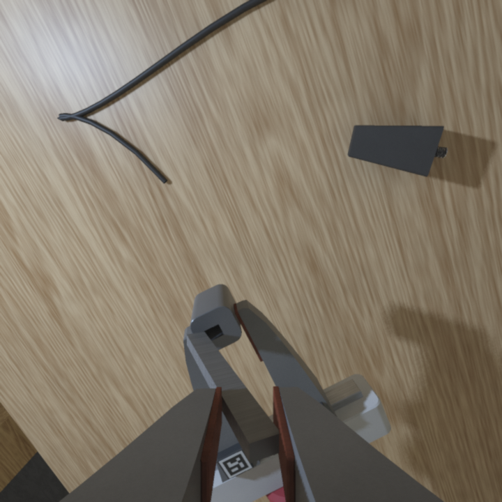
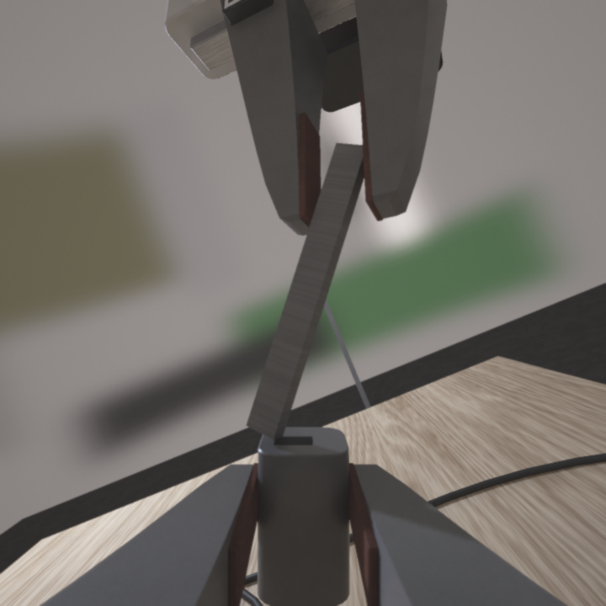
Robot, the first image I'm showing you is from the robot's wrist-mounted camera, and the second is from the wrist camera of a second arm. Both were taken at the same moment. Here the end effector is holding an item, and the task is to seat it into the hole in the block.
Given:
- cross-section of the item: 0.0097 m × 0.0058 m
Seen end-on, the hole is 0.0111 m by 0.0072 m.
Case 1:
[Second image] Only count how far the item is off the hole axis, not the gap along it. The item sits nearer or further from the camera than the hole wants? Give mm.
Further, 3 mm.
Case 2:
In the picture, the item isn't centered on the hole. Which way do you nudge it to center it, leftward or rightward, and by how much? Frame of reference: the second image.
Rightward, 8 mm
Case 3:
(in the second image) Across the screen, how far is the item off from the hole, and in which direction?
8 mm to the left
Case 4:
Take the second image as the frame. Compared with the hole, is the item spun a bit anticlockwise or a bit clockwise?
clockwise
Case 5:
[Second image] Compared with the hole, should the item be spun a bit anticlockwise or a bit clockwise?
anticlockwise
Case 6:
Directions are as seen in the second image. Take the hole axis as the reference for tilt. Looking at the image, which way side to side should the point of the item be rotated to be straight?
Right
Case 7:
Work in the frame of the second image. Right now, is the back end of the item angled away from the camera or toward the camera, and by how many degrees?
Toward the camera, 1.9 degrees
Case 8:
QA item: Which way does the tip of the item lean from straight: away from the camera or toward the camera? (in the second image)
The tip leans 1.9° away from the camera.
